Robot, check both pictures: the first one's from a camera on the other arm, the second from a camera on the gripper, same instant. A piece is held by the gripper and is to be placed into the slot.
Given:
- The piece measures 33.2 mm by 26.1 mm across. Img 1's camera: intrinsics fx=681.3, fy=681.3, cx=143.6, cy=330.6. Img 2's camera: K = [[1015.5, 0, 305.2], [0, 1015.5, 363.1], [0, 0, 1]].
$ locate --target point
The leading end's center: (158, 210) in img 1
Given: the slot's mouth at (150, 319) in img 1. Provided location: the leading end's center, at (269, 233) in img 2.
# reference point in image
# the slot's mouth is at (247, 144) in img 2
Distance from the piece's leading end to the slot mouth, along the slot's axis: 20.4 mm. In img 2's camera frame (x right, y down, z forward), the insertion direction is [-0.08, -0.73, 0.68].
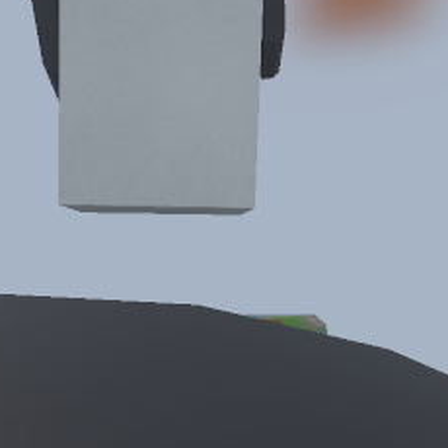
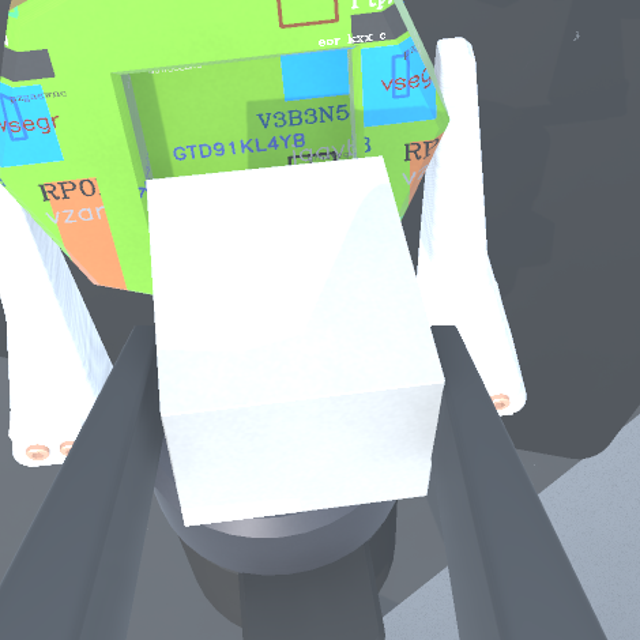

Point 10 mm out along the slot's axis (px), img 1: (148, 267)
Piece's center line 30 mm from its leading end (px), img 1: (162, 44)
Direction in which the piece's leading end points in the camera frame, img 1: [-0.02, 0.99, 0.13]
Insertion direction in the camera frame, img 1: [0.03, 1.00, 0.03]
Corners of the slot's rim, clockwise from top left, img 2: (120, 79), (352, 53), (359, 202), (154, 224)
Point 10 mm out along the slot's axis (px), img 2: (250, 181)
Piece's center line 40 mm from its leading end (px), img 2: (305, 456)
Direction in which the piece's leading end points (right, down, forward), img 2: [-0.14, -0.78, 0.61]
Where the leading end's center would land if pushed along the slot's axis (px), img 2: (262, 153)
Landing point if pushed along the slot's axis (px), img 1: (162, 319)
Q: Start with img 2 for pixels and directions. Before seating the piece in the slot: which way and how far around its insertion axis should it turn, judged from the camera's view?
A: counterclockwise 3°
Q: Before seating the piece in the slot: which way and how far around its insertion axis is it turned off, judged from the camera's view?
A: clockwise 3°
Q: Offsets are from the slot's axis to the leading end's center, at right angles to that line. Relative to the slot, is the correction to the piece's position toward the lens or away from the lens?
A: Toward the lens
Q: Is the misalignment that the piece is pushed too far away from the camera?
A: Yes
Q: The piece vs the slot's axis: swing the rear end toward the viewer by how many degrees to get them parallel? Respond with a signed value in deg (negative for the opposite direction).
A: 5
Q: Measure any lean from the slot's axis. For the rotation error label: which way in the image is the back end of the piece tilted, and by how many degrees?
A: Right, 3°
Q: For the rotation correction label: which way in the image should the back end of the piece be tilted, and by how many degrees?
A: Left, 3°
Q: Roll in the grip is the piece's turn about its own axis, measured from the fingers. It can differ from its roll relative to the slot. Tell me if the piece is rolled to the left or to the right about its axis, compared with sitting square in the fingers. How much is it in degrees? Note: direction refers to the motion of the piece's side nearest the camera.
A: Left, 1 degree
